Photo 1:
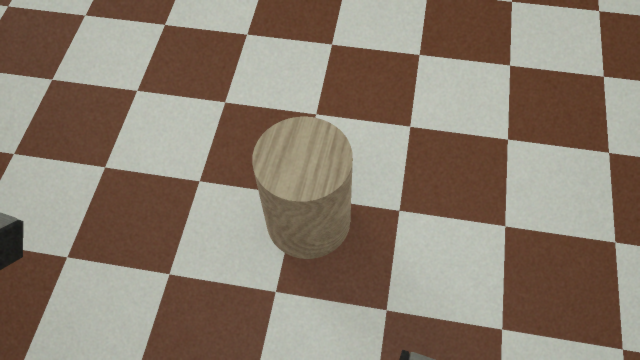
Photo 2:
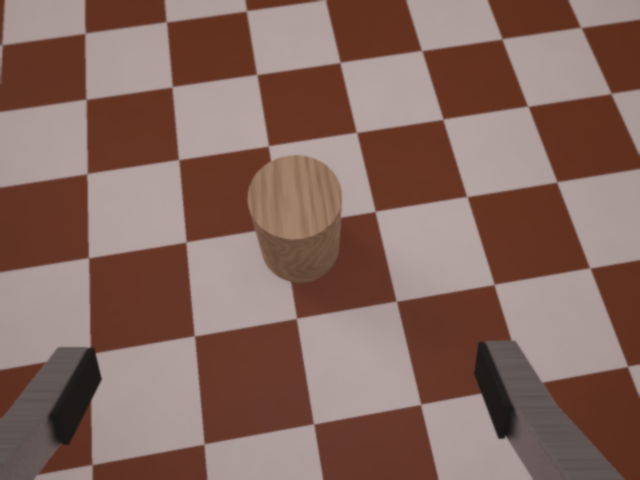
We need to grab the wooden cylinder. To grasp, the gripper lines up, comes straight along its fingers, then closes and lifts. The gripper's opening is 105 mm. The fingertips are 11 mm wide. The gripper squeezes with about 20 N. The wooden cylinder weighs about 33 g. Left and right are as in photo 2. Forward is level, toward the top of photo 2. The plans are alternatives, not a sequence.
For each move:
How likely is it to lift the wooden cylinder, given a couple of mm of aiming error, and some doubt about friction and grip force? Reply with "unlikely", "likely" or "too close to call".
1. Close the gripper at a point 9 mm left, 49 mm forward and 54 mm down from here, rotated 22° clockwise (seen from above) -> unlikely
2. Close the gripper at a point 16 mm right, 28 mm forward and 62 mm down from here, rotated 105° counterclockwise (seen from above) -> unlikely
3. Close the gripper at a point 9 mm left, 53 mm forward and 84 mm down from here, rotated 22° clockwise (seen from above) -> unlikely
